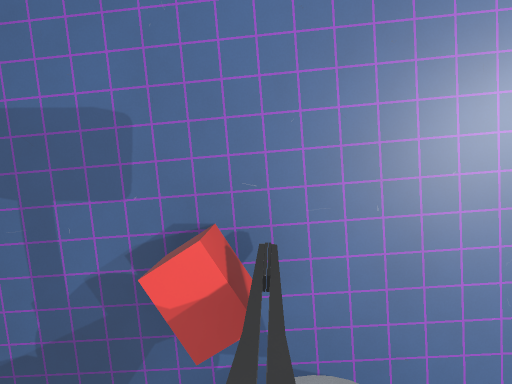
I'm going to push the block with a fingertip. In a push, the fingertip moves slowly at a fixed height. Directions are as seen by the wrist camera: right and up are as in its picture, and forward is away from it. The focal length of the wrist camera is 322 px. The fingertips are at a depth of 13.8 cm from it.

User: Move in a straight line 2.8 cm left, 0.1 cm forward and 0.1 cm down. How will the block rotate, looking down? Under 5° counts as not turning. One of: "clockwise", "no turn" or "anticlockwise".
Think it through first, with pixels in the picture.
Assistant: The push goes from (267, 250) to (203, 251).
In the picture, it goes mostly left.
The center of mass is at (206, 287).
The push's line passes above the center of mass.
Pushing left, above the center of mass, turns it counterclockwise.
Answer: anticlockwise

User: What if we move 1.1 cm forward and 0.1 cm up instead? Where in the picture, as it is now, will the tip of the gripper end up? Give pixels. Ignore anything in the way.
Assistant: (267, 244)

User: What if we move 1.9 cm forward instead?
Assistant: (266, 243)

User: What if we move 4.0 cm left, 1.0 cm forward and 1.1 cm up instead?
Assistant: (180, 222)

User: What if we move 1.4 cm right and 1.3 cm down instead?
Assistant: (301, 281)

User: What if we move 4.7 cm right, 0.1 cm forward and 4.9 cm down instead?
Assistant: (376, 362)
